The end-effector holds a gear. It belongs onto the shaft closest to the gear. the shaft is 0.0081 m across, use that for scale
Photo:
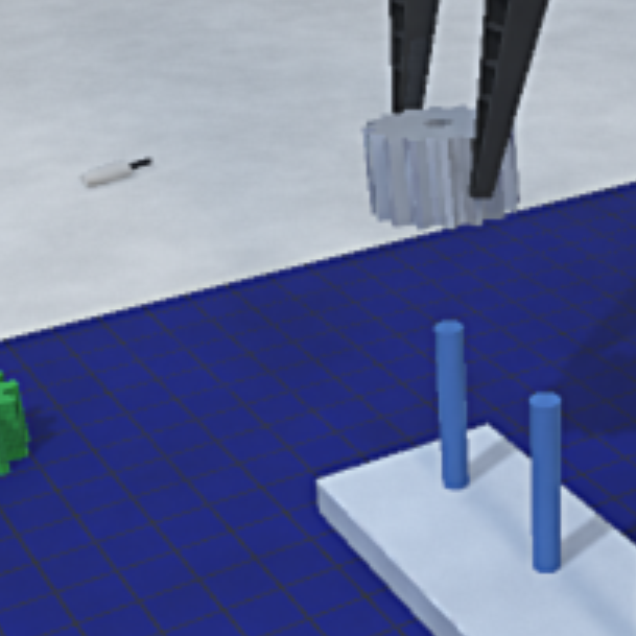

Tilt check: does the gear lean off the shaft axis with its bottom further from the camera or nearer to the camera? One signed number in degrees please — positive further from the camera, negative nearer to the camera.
-5
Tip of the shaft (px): [448, 327]
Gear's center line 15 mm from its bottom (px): [441, 154]
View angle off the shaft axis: 64°
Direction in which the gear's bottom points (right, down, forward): [0.03, 0.91, 0.41]
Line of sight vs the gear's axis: 74°
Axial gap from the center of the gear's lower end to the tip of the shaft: 36 mm
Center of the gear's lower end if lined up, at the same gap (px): [443, 210]
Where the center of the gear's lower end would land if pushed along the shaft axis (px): [451, 323]
